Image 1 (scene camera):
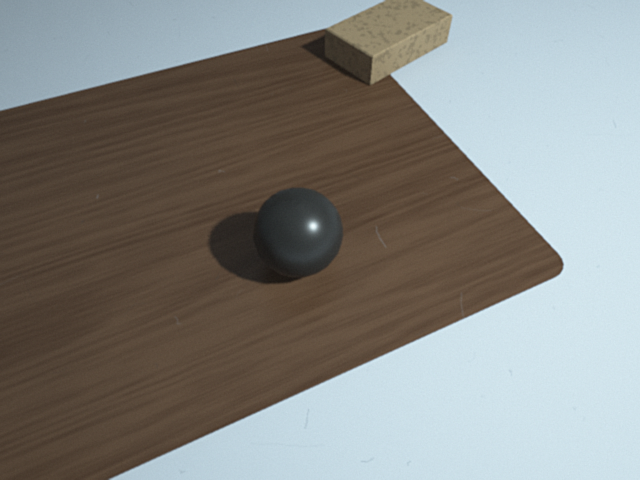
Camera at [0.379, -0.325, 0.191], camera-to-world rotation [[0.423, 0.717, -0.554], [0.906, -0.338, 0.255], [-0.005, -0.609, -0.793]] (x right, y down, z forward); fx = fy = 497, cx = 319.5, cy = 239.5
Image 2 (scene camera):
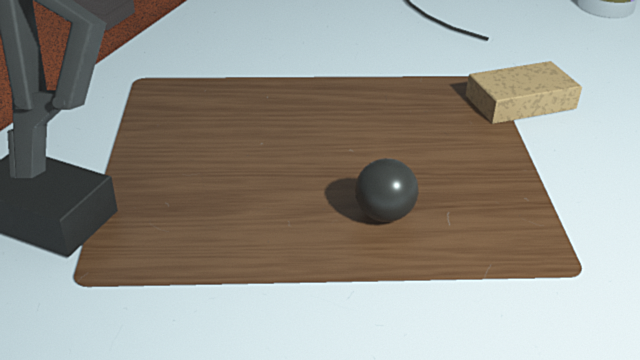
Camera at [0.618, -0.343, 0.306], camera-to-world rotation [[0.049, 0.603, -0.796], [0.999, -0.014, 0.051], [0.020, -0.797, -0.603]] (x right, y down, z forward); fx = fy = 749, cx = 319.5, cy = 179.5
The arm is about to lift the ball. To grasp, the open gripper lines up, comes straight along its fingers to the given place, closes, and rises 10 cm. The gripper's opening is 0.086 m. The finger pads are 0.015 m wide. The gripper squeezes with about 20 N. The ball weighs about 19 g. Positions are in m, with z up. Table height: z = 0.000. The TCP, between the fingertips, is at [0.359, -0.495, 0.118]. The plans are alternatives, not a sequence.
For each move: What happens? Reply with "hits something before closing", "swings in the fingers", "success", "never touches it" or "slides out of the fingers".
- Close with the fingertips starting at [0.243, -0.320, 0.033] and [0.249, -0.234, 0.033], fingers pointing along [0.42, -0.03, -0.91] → slides out of the fingers
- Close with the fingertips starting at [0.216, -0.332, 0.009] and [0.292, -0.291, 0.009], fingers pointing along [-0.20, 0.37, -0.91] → never touches it
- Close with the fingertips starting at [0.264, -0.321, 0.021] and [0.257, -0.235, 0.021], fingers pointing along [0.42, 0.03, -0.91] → success
